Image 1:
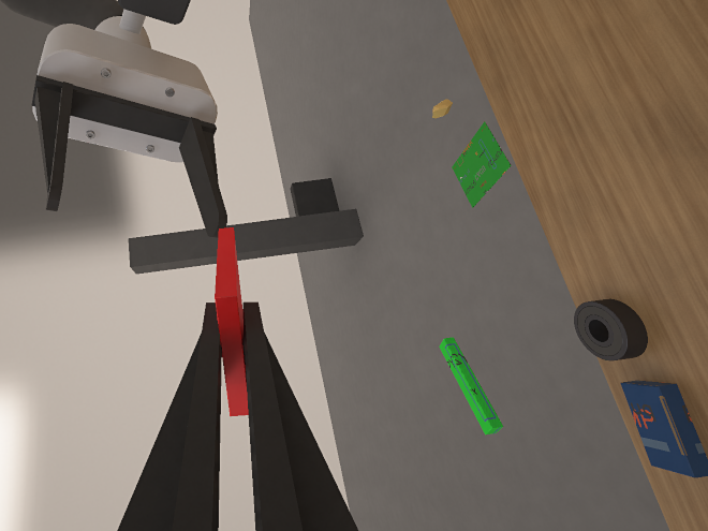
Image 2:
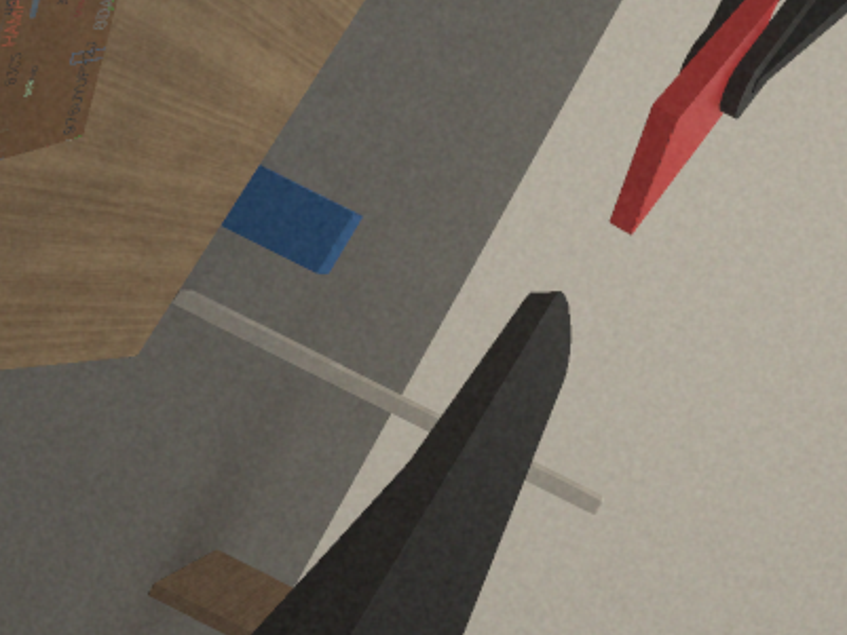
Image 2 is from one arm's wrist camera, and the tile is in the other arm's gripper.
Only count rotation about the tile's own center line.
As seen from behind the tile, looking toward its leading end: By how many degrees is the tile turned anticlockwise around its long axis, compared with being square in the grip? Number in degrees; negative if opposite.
4.9
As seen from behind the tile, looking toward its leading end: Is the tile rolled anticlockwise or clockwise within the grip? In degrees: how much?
anticlockwise, 4.9°
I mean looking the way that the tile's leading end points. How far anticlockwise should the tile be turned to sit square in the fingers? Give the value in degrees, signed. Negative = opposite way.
-4.9
